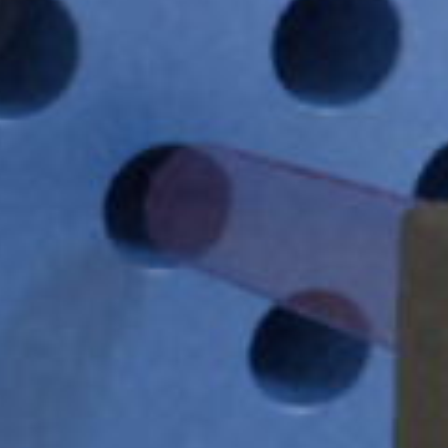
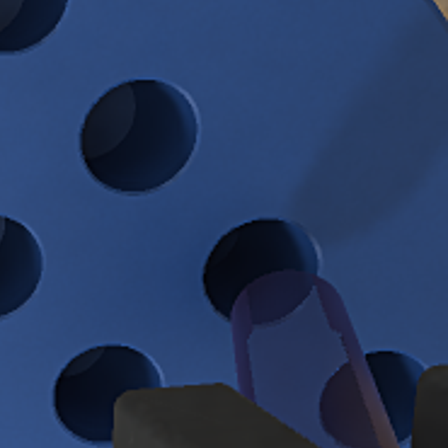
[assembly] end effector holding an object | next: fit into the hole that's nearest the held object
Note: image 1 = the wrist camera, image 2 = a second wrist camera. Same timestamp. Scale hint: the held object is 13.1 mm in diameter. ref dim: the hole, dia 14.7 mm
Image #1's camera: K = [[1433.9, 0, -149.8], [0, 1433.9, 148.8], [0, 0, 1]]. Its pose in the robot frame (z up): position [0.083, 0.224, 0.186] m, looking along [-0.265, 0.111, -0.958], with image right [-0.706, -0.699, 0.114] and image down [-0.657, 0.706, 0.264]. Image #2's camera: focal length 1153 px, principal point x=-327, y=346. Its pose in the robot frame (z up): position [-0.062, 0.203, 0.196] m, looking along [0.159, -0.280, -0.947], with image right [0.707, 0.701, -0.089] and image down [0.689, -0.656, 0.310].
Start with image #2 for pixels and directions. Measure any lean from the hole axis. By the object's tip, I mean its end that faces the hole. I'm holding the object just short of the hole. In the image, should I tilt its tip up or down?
Down

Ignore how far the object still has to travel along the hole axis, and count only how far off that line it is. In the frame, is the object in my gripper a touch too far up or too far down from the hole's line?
down

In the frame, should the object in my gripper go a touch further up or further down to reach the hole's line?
up

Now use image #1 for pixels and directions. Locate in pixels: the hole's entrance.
x=168, y=208

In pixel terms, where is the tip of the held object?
x=193, y=201

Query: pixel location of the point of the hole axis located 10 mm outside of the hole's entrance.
x=199, y=237

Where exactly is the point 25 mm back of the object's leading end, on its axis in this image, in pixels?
x=365, y=260

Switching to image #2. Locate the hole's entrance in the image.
x=261, y=273

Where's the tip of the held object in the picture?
x=286, y=316

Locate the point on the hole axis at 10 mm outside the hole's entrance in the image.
x=293, y=292

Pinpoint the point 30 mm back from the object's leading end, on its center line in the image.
x=309, y=409

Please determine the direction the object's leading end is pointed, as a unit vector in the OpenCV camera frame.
[0.38, -0.35, 0.86]

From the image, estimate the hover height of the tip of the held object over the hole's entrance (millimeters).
9 mm

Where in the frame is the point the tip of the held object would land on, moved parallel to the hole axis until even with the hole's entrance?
x=260, y=298

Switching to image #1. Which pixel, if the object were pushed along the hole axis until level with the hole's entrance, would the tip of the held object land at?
x=166, y=178

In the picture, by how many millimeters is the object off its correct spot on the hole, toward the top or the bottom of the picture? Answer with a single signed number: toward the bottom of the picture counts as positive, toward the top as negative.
-4 mm

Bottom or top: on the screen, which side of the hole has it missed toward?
top
